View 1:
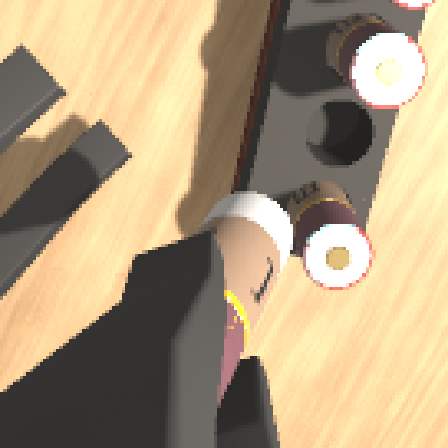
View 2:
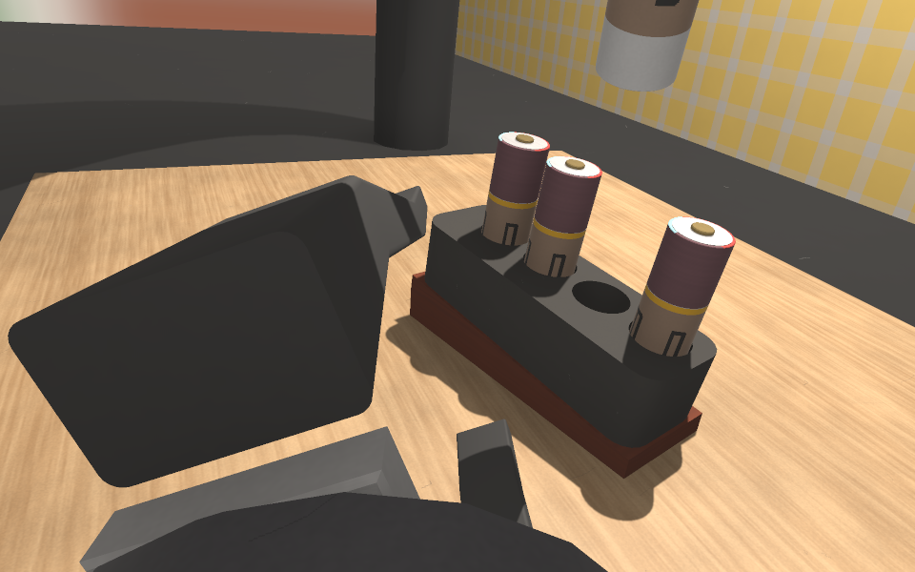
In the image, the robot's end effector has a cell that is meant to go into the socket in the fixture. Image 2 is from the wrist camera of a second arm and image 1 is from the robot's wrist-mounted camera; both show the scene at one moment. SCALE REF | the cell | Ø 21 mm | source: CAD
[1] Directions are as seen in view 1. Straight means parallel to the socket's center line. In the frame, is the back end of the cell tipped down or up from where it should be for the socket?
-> down

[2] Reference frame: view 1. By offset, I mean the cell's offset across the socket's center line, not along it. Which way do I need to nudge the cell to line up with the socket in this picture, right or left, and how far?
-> Right, 35 mm

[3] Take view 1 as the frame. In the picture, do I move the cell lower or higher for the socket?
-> Move it higher in the picture.

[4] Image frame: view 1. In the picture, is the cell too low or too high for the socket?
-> It's too low in the picture.

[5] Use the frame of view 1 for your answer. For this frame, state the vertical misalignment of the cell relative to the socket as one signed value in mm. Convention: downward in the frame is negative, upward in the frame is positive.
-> -3 mm

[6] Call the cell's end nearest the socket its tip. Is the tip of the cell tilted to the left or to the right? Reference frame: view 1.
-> The tip is tilted to the right.
